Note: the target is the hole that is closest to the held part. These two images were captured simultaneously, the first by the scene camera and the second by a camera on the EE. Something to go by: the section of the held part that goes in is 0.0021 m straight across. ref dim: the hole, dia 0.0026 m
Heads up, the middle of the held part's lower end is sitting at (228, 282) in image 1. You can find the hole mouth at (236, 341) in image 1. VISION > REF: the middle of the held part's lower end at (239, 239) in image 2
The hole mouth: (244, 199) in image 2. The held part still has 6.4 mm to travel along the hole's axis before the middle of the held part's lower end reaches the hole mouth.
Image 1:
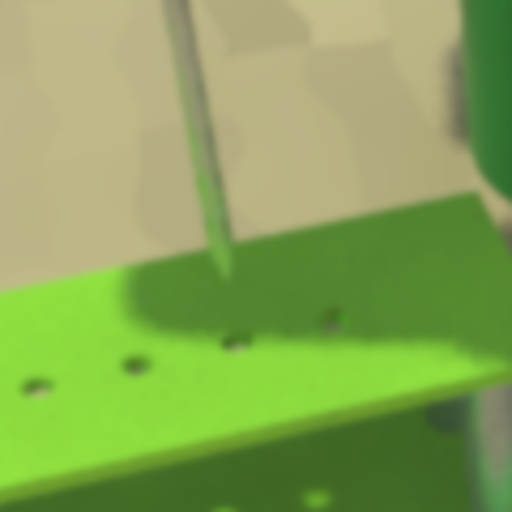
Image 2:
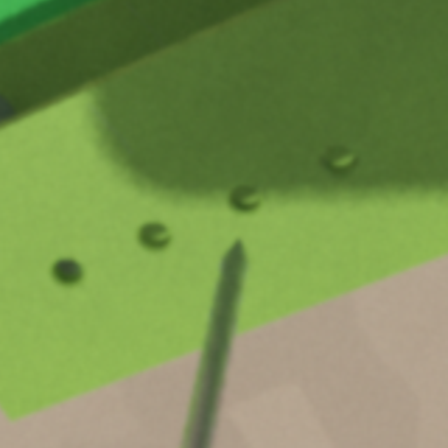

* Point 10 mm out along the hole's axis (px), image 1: (223, 248)
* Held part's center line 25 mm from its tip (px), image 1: (181, 34)
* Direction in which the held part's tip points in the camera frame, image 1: [0.03, 0.77, 0.64]
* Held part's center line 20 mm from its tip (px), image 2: (207, 398)
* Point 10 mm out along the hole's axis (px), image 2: (236, 265)
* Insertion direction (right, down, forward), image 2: [0.02, -0.56, 0.83]
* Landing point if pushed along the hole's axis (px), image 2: (244, 199)
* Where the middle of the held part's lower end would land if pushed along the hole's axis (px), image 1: (236, 340)

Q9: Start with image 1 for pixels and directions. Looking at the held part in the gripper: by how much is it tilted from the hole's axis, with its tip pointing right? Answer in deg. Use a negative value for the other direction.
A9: +2

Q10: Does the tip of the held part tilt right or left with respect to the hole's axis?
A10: Right
